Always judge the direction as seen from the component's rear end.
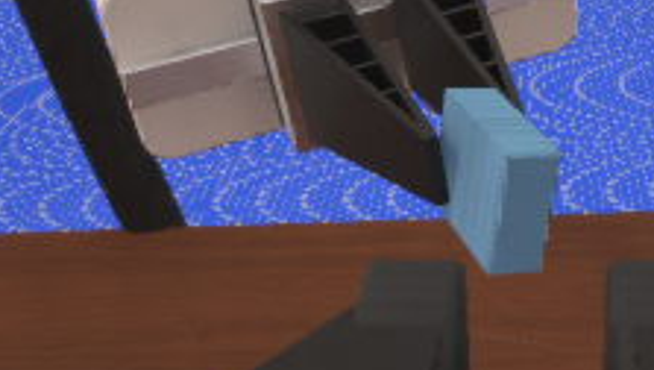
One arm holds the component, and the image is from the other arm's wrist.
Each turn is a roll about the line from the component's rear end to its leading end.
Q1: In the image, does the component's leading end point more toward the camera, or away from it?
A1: Toward

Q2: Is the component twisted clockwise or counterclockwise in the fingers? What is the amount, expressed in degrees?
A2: Counterclockwise, 17°
